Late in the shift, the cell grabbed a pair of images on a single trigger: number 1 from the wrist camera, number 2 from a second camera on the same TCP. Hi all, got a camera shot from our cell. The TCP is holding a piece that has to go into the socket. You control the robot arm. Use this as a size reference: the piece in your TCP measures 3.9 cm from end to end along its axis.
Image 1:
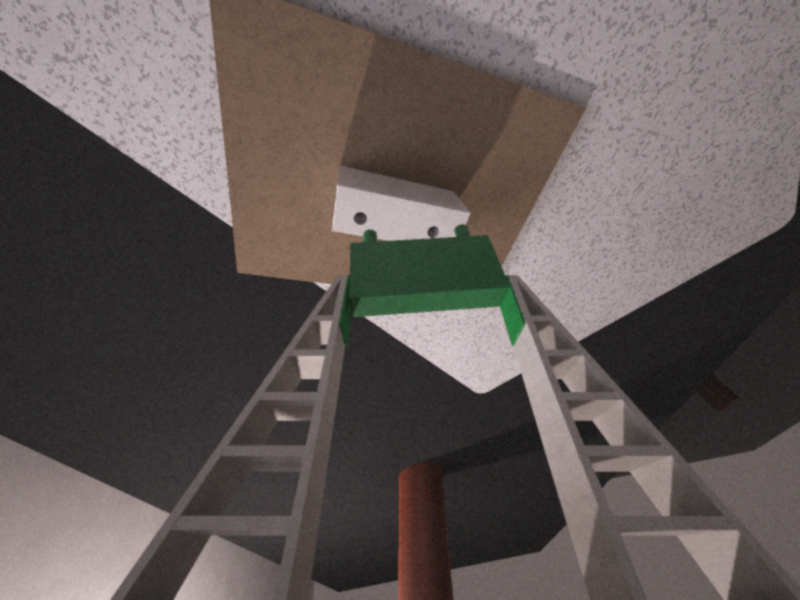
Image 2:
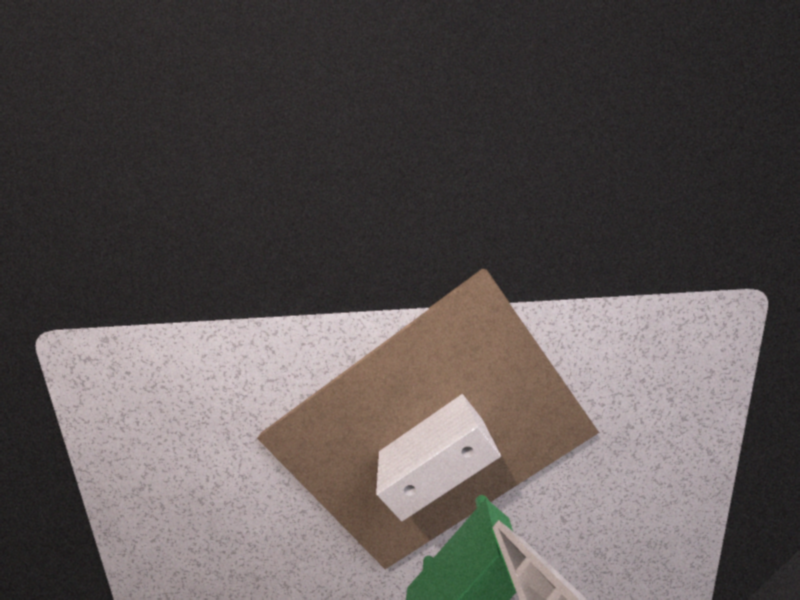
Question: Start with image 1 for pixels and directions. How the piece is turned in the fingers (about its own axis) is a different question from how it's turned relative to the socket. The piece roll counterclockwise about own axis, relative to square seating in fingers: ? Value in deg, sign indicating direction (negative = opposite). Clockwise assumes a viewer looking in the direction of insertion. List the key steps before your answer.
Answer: Across its leading end, its midline runs from (363, 234) to (467, 228)
Square in the fingers, that would run from (363, 234) to (467, 228)
So it's rolled about 0°
Answer: 0
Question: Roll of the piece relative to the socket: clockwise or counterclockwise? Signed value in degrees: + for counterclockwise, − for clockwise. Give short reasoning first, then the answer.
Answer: Across its leading end, its midline runs from (363, 234) to (467, 228)
Matched to the socket, that would run from (364, 222) to (462, 239)
So it's rolled about 16° counterclockwise
Answer: 16
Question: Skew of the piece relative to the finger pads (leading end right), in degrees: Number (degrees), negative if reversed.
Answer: -5
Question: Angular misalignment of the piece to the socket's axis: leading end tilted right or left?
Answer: right
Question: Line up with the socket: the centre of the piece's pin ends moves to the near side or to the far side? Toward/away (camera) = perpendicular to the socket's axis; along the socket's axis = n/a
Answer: far side
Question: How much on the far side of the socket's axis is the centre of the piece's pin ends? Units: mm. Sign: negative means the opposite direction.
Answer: -7.1
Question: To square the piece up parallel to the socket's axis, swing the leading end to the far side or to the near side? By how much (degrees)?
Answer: far side, 12°
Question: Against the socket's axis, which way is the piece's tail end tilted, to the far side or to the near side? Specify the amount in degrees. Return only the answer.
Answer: far side, 12°
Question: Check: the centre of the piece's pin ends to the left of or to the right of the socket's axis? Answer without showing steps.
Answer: right
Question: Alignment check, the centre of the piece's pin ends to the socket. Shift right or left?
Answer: left
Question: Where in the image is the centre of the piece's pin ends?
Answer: (415, 231)
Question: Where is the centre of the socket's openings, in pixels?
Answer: (398, 225)
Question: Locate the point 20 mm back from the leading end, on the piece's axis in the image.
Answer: (422, 264)
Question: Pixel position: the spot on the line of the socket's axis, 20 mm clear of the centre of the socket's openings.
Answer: (403, 243)
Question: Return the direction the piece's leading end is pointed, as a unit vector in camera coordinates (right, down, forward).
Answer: [-0.09, -0.79, 0.60]
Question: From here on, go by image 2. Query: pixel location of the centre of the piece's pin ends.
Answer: (455, 531)
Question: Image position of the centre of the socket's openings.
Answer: (438, 471)
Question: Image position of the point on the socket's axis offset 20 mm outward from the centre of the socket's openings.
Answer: (444, 503)
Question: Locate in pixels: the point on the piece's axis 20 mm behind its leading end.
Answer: (457, 571)
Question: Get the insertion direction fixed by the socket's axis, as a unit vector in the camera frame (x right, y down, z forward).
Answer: [-0.02, -0.19, 0.98]
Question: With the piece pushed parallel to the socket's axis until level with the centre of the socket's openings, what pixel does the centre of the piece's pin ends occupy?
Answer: (445, 485)
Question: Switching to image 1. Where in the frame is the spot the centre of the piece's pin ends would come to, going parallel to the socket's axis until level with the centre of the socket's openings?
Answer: (406, 208)
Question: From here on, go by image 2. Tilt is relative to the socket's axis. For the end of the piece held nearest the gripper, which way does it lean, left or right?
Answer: left
